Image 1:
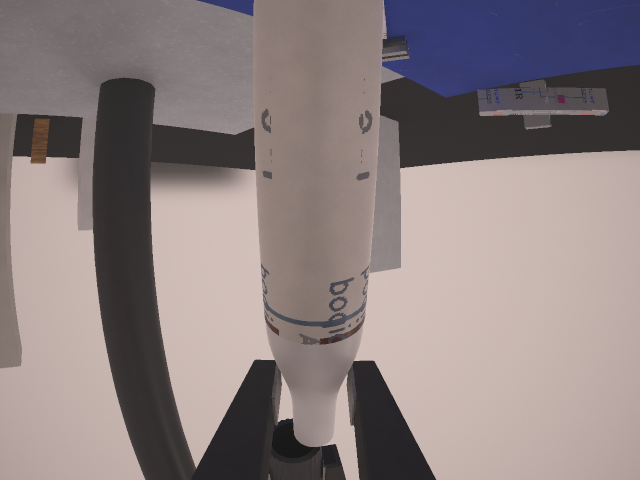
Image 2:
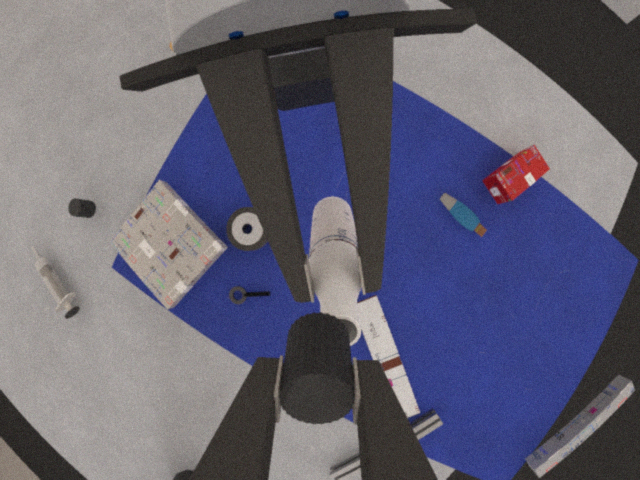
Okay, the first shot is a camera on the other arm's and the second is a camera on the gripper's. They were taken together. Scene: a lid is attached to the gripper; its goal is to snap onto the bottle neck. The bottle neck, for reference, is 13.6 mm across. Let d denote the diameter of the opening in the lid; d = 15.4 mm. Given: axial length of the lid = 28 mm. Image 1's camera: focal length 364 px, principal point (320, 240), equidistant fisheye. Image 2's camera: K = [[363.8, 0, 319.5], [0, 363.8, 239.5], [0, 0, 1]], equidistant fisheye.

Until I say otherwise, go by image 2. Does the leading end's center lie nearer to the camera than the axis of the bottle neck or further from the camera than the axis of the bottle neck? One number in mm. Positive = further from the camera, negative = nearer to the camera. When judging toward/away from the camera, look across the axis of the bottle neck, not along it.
-0.6

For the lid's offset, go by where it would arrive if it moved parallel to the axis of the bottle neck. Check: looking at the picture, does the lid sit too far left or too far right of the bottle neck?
Too far left

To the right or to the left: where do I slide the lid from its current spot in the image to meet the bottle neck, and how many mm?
To the right, 7.2 mm
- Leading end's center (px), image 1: (293, 439)
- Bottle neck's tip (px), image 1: (314, 431)
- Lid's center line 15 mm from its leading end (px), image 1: (294, 461)
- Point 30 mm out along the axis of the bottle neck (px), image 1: (313, 472)
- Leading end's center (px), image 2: (318, 337)
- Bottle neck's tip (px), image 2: (340, 332)
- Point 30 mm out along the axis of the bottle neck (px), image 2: (344, 398)
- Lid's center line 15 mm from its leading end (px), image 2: (317, 368)
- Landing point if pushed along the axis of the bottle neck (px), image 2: (318, 331)
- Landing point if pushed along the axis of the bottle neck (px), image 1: (292, 434)

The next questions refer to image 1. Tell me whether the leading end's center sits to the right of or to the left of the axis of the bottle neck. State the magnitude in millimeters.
7.2 mm left
